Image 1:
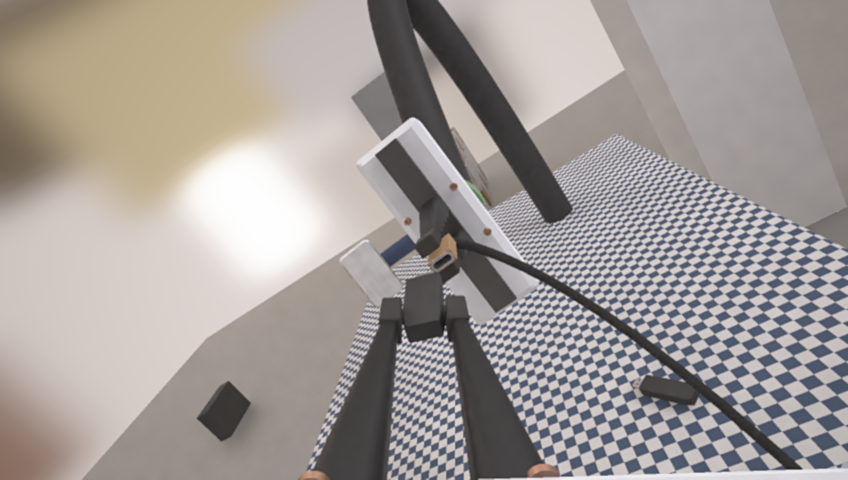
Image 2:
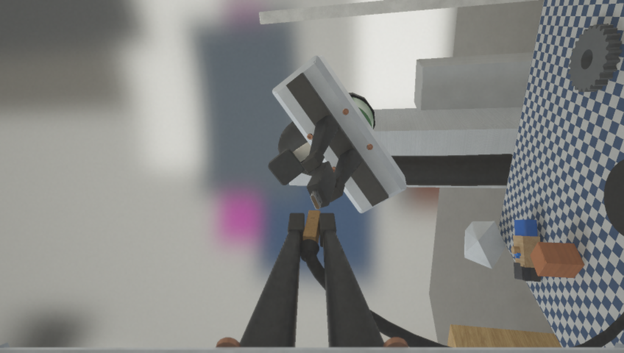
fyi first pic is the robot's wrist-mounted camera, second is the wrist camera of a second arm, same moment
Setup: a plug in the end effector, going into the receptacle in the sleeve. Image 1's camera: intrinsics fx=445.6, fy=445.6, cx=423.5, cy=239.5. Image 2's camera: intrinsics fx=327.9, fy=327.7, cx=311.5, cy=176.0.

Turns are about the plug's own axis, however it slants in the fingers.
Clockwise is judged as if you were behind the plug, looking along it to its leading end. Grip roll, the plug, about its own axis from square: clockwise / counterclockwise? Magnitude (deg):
13° counterclockwise

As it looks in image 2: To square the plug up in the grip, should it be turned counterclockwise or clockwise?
counterclockwise
